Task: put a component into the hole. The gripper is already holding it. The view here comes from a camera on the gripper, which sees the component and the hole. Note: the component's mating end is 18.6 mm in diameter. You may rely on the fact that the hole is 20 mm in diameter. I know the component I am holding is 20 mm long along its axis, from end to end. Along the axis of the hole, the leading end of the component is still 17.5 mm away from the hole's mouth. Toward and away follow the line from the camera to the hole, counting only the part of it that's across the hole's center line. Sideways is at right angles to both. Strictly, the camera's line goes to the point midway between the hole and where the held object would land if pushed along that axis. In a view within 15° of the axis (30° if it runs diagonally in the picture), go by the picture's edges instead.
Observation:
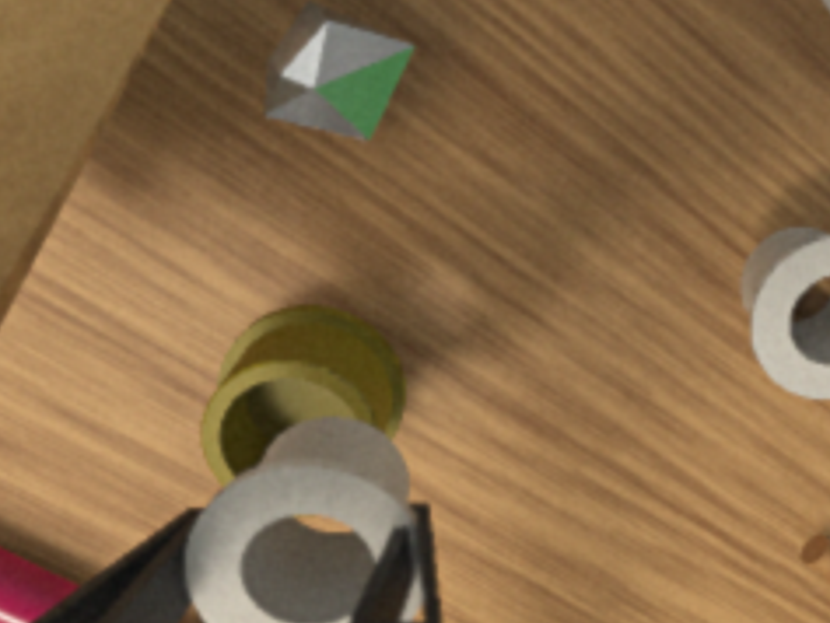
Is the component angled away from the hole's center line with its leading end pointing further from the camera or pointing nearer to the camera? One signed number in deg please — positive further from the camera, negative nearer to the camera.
1
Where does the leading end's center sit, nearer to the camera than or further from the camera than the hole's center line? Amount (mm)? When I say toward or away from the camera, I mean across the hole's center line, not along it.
nearer, 5.8 mm
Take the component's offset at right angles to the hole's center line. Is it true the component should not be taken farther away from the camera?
No
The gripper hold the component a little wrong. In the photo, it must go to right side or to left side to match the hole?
Left side
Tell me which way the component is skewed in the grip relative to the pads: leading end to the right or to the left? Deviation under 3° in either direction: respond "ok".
left
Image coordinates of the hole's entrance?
x=291, y=442
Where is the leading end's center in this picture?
x=335, y=483
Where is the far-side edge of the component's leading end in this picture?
x=311, y=543
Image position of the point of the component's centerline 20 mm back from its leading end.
x=309, y=571
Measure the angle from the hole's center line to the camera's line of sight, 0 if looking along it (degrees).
28°
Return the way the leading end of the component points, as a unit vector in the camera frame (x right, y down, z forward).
[-0.13, -0.35, 0.93]
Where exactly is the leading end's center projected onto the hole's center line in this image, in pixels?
x=263, y=503
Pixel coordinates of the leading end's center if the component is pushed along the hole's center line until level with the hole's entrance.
x=354, y=425
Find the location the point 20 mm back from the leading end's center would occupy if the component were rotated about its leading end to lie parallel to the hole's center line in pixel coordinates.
x=305, y=573
